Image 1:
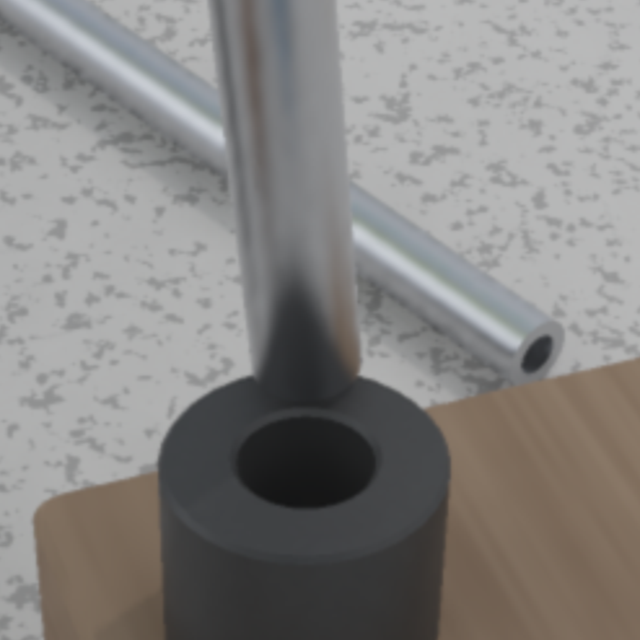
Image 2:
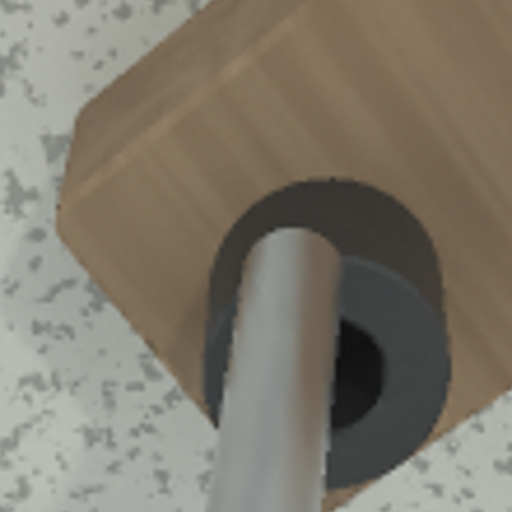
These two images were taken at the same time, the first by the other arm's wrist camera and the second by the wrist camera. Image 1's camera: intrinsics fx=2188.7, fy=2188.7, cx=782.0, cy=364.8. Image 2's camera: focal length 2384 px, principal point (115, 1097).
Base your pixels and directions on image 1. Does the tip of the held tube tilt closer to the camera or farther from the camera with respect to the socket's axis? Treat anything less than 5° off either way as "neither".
neither
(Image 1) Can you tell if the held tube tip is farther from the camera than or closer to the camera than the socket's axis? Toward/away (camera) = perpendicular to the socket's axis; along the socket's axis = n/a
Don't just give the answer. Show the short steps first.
Image 1: tip at (307, 363), socket at (306, 457)
Image 2: tip at (293, 276), socket at (325, 378)
Let g be the gap along the axis, d the offset away from image 1's camera, and s the offset to the right in image 1
s ≈ -0.1 mm
In image 1 it looks 6.6 mm out along the axis: 0.73 g + 0.68 d = 6.6
In image 2 it looks -7.6 mm out along the axis: 0.41 g - 0.88 d - 0.23 s = -7.6
Solving: g = 0.7 mm, d = 9.0 mm
=> farther
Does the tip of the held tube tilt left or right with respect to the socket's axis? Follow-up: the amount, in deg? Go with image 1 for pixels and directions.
right, 5°
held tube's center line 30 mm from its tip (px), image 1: (273, 11)
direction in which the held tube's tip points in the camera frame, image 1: [-0.08, 0.72, 0.69]
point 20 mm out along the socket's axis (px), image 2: (327, 498)
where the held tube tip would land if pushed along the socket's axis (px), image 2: (293, 272)
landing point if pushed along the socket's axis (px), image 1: (306, 371)
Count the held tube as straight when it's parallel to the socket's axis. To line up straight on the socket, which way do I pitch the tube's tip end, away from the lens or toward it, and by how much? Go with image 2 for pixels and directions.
Away from the lens, 5°
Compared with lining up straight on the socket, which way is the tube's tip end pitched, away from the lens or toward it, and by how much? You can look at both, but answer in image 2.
Toward the lens, 5°
